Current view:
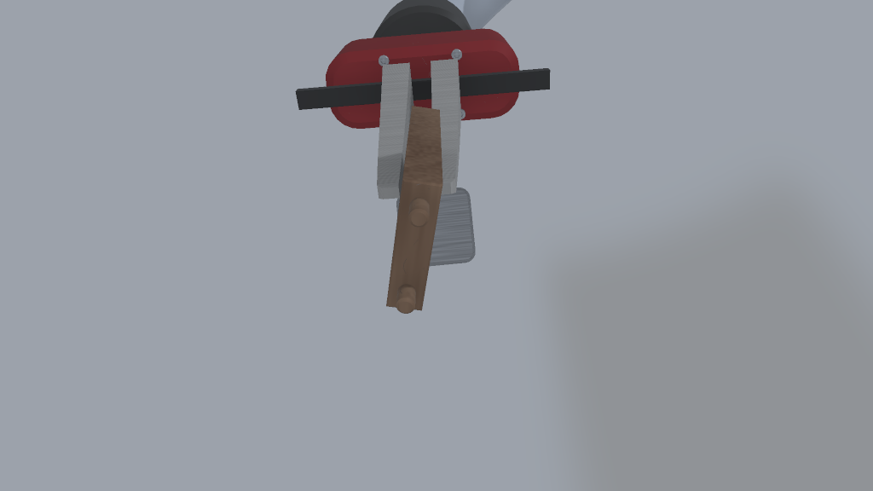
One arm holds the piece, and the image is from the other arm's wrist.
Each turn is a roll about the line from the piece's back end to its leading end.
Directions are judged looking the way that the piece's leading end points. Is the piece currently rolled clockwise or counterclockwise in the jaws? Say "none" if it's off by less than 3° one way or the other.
counterclockwise
